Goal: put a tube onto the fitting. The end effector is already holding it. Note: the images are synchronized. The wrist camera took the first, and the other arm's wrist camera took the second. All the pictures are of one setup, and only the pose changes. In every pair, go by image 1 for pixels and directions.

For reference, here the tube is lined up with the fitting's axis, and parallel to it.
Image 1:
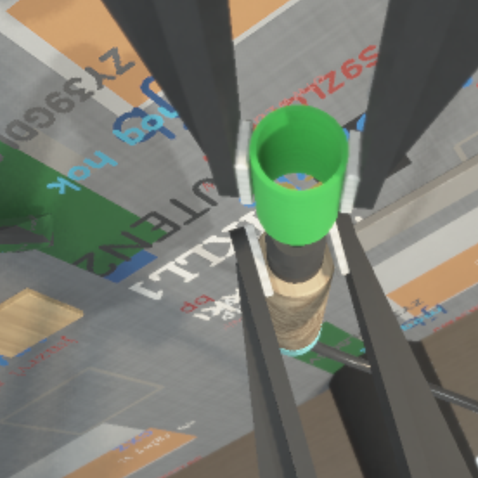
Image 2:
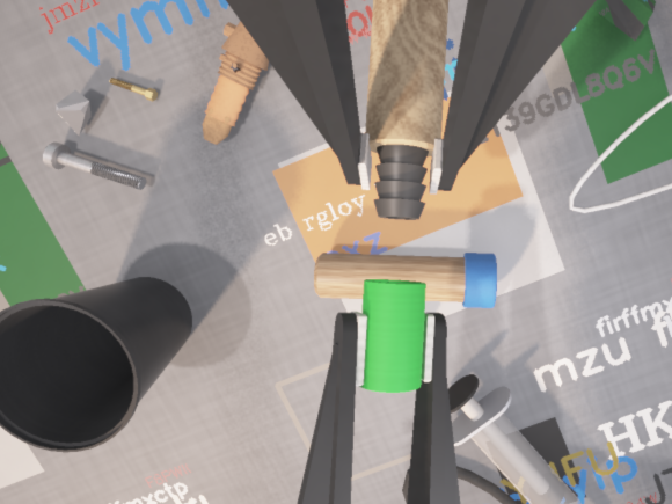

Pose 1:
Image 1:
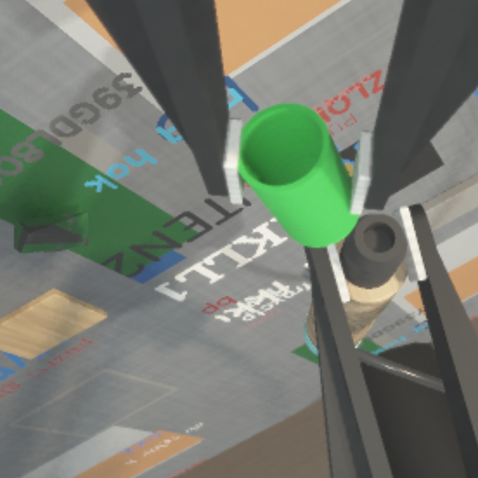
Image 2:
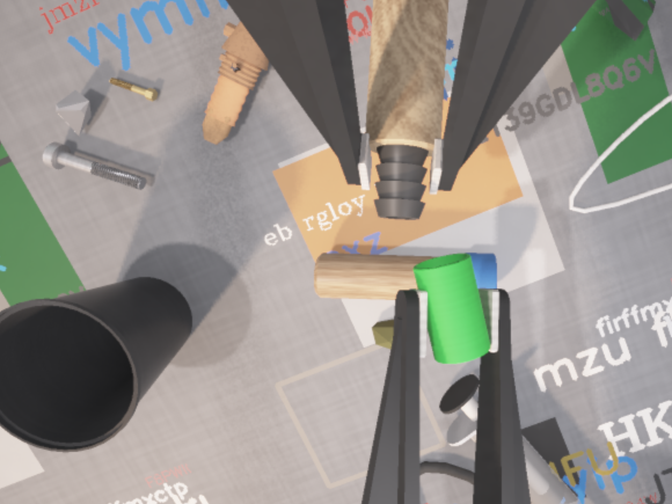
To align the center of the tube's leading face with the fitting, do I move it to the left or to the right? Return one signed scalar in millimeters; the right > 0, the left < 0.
14.0
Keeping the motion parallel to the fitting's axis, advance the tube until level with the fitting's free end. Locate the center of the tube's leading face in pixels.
(316, 226)
